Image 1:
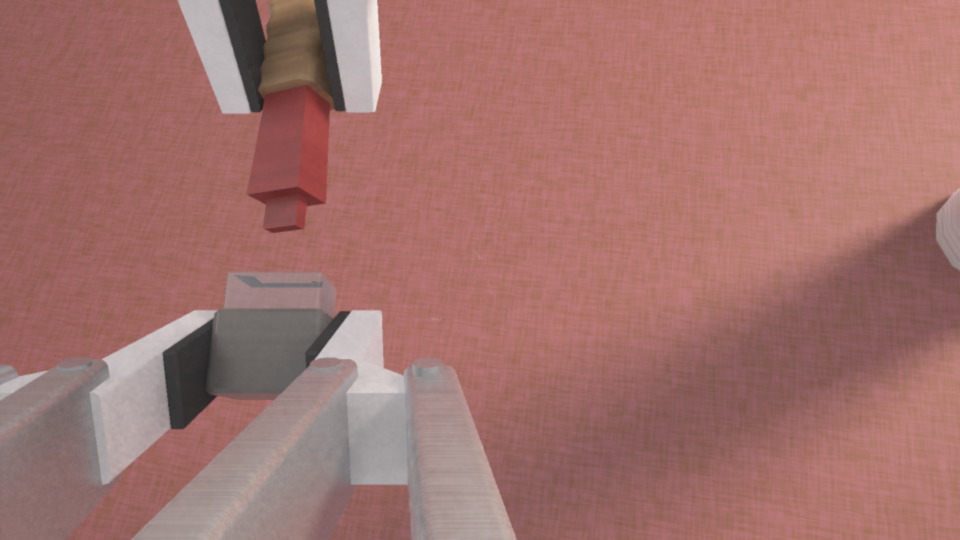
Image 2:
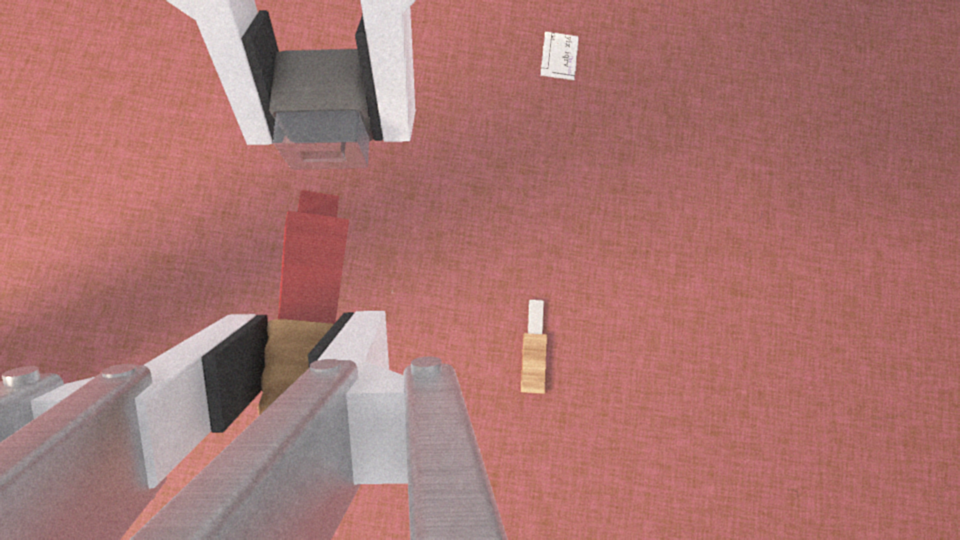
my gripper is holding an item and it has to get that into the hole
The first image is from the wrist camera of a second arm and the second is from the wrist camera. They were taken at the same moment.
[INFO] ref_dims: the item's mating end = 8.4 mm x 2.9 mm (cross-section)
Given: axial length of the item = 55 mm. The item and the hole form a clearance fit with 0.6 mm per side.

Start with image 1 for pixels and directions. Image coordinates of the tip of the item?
(283, 229)
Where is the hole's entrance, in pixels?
(284, 279)
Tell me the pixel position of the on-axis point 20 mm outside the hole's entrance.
(292, 190)
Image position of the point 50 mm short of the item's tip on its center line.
(306, 25)
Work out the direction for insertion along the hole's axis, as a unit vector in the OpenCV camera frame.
[0.00, 0.96, -0.27]
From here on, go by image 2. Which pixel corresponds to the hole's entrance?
(322, 156)
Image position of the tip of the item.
(319, 195)
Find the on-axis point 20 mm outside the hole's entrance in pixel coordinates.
(315, 236)
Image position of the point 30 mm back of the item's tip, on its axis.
(306, 324)
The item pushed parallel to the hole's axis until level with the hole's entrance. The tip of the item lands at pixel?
(322, 153)
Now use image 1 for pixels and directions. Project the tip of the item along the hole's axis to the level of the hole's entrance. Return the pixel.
(279, 277)
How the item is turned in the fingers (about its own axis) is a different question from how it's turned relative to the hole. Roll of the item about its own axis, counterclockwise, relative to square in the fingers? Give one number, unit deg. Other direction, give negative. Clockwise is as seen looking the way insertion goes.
-21.7
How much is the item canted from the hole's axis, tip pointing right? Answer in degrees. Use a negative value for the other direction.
-1.1
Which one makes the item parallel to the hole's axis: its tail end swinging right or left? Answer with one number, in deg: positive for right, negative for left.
-1.1
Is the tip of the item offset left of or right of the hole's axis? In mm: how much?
left, 1 mm
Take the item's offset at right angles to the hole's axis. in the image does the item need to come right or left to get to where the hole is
right
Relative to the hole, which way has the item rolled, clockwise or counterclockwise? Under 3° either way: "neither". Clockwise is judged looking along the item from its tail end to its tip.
clockwise
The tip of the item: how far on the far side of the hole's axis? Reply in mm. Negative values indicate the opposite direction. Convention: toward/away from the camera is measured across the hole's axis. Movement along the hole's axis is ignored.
-1
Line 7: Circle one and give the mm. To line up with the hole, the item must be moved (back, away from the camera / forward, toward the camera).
Back, away from the camera, 1 mm
